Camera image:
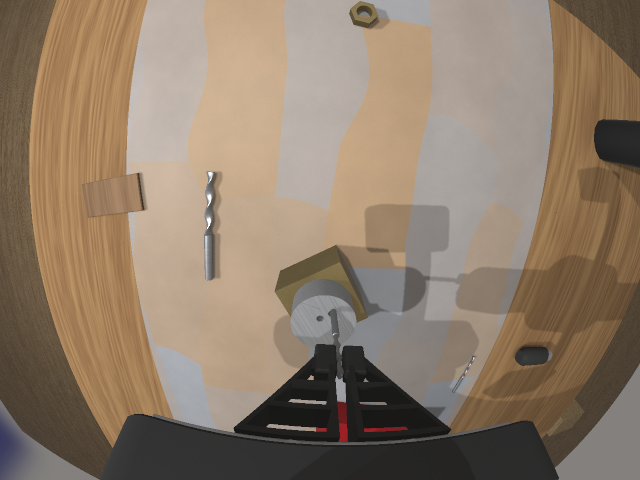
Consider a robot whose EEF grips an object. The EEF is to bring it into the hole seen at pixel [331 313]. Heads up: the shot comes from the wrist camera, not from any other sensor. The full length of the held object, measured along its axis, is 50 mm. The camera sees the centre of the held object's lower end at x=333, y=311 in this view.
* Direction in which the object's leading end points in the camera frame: [-0.02, -0.31, 0.95]
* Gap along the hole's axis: 3 mm
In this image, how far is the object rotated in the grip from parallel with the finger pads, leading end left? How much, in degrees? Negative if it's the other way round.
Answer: 0
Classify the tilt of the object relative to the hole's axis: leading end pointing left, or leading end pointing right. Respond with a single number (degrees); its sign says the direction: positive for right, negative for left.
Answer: 0
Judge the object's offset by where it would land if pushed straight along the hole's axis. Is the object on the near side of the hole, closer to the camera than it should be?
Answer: Yes
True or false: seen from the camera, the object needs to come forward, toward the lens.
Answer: False
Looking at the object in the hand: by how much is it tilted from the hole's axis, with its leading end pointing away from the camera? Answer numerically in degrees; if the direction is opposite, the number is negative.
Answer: 0
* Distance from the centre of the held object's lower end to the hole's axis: 4 mm
